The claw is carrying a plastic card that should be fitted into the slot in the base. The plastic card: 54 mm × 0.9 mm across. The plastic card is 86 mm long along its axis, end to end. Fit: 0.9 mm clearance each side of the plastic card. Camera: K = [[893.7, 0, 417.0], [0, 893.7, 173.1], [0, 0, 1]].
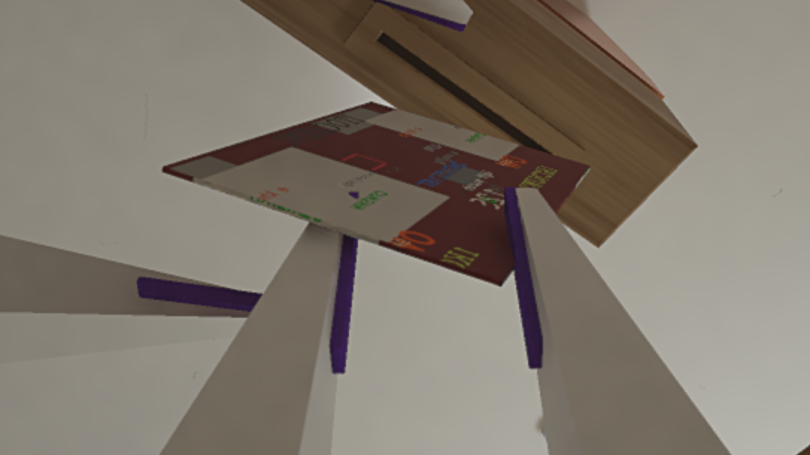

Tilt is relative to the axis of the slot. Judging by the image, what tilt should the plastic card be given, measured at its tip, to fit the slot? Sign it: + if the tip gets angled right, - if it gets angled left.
-17°
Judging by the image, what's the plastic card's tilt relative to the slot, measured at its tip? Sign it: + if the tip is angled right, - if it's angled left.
17°
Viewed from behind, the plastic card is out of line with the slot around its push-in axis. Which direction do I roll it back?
Clockwise
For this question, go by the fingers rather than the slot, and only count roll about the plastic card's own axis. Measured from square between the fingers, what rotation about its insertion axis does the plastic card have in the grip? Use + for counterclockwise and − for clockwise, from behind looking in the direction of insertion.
-15°
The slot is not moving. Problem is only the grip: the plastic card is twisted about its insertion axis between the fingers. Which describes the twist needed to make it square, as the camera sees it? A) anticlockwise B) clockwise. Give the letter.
A
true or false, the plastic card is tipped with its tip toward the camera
false
